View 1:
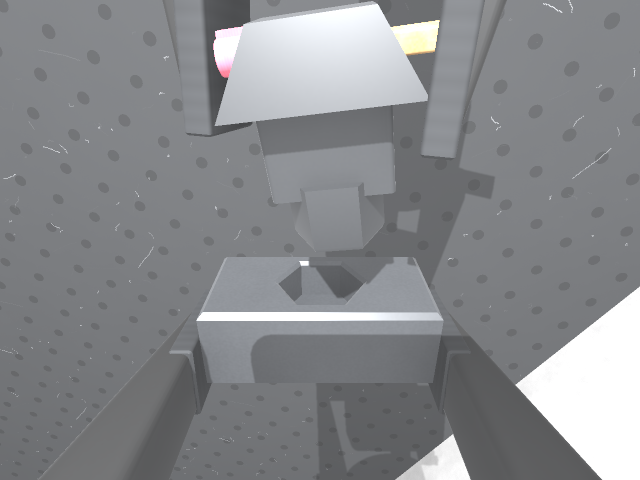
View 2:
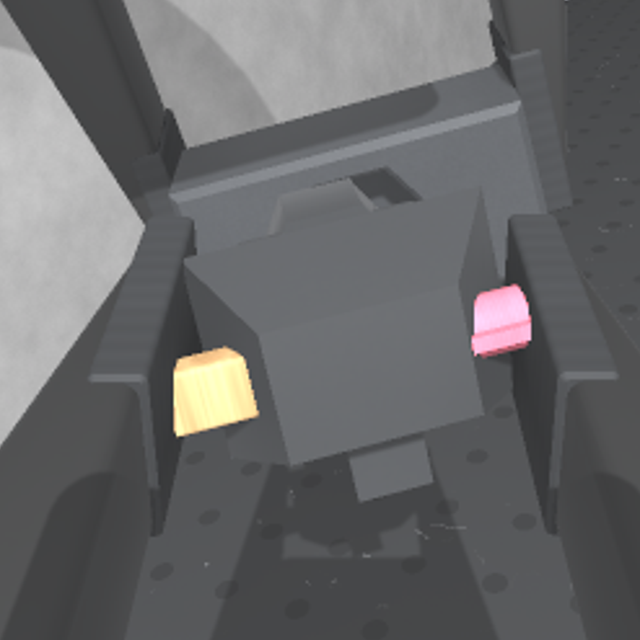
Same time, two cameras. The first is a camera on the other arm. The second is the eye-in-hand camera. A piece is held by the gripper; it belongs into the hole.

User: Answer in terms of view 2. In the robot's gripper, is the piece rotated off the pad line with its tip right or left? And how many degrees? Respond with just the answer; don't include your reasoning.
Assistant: 8° left
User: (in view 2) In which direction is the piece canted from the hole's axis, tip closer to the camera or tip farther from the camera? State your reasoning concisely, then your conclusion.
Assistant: Tip at (326, 242)
30 mm back along its center line: (355, 323)
If it were straight, that would be at (330, 358)
The difference has a component of 30.9 px closer to the camera
At about 7.45 px/mm, that's 30.9 / 7.45 = 4.1 mm
Its rear end leans asin(4.1 / 30) = 8° that way, so its tip points farther from the camera
So: Farther
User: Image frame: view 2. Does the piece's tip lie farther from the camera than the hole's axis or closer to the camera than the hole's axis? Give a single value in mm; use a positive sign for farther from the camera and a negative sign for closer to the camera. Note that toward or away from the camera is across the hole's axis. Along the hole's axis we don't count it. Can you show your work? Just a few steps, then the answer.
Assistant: View 2: tip at (326, 242), hole at (366, 235)
View 1: tip at (339, 229), hole at (320, 280)
Let g be the gap along the axis, d the offset away from view 2's camera, and s the offset to the right in view 2
s ≈ -6.3 mm
In view 2 it looks 0.2 mm out along the axis: 0.45 g + 0.89 d + 0.04 s = 0.2
In view 1 it looks 11.6 mm out along the axis: 0.85 g + 0.52 d + 0.1 s = 11.6
Solving: g = 20.4 mm, d = -9.8 mm
So: -9.8
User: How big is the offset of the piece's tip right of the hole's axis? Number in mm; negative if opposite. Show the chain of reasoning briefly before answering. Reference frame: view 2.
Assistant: Tip at (326, 242), hole at (366, 235)
Gap along the axis ≈ 20.5 mm
Pushed straight in, it lands at (324, 185)
Its miss has a component of 38.1 px left
Scale that way ≈ 6.03 px/mm
Offset = 38.1 / 6.03 = 6.3 mm
So: -6.3
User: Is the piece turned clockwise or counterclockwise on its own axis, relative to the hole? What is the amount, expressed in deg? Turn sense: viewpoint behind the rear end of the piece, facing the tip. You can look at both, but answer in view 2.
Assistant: 4° clockwise
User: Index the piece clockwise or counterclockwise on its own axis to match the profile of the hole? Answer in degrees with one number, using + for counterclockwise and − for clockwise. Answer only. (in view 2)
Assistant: 4
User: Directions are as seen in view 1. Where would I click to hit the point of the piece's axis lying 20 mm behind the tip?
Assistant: (329, 145)
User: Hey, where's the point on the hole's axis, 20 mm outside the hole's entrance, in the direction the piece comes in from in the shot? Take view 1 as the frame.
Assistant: (321, 214)
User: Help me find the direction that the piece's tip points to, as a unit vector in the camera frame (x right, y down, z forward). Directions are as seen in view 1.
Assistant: [0.13, 0.83, 0.54]
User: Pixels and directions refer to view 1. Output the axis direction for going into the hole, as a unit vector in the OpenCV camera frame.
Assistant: [0.00, 0.90, 0.44]
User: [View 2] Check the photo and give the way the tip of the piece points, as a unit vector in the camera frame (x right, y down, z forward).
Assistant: [-0.12, -0.18, 0.98]
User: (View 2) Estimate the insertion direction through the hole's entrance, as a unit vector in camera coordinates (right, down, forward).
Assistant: [-0.03, -0.32, 0.95]
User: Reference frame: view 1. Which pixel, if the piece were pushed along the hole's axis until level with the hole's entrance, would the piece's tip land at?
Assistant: (338, 303)
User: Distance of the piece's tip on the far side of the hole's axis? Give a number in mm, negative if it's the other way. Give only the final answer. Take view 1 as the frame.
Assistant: -10.7
